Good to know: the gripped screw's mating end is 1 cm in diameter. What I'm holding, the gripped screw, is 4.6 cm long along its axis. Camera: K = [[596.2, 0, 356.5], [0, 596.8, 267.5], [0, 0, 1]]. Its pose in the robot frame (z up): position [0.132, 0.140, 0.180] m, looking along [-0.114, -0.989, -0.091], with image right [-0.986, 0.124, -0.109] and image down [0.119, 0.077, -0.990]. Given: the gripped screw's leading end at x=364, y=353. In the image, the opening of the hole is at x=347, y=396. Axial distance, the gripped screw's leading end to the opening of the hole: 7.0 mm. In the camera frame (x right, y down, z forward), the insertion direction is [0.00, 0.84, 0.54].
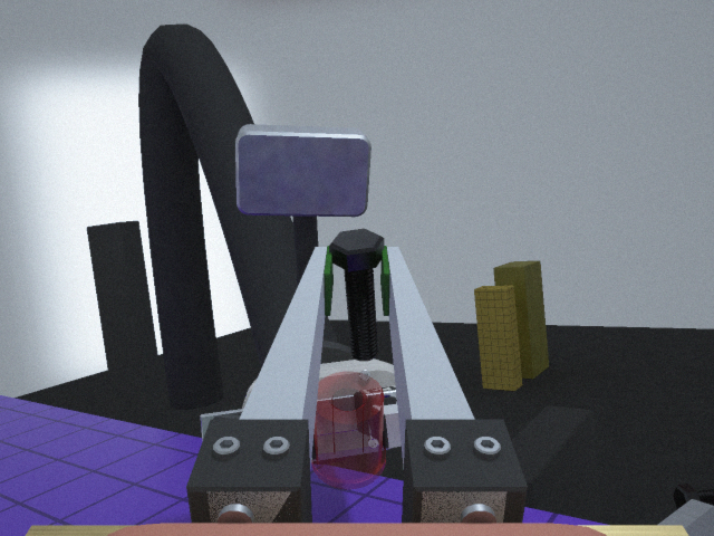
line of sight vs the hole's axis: 45°
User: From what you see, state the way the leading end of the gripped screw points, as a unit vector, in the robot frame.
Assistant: [-0.02, -0.42, -0.91]
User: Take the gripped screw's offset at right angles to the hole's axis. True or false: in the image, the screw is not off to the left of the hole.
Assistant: True
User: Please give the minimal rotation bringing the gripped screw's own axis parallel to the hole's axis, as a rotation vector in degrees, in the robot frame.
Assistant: [-3, -3, 1]
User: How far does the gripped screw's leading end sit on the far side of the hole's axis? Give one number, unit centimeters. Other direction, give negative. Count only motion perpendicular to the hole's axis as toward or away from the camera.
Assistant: 1.41
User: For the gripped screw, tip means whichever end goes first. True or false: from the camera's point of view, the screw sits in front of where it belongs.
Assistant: False
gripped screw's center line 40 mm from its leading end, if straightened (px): x=365, y=258
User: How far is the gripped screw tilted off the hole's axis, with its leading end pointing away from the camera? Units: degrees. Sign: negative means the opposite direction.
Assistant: -3
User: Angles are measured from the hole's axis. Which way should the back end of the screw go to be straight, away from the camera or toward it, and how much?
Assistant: Toward the camera, 3 degrees.
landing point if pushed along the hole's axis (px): x=364, y=368
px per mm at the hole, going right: 2.9
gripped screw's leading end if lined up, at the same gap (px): x=347, y=381
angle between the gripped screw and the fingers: 83°
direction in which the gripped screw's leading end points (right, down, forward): [0.06, 0.86, 0.50]
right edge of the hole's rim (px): x=364, y=396
